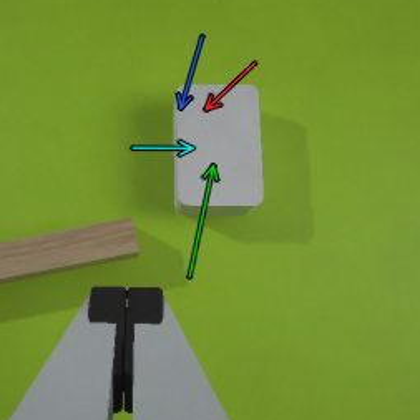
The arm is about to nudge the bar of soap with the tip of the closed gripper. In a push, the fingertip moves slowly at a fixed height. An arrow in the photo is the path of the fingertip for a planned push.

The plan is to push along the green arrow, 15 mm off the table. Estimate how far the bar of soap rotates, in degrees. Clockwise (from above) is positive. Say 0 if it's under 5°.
0
